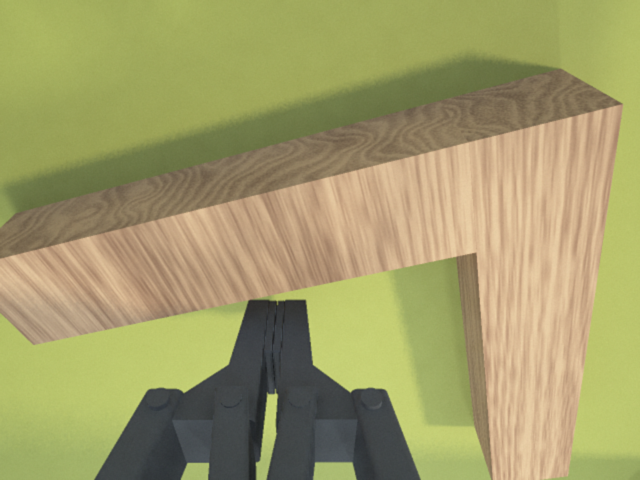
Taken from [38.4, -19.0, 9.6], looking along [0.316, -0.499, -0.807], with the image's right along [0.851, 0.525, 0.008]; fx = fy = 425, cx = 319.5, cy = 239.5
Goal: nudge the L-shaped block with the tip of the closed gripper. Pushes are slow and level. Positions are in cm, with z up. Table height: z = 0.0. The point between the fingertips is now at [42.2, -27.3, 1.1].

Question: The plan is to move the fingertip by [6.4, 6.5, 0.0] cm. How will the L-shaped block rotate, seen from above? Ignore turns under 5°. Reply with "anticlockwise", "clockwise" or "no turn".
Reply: no turn

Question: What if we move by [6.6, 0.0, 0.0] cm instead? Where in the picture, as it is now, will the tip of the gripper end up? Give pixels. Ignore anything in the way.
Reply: [454, 392]

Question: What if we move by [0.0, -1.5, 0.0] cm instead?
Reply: [254, 351]
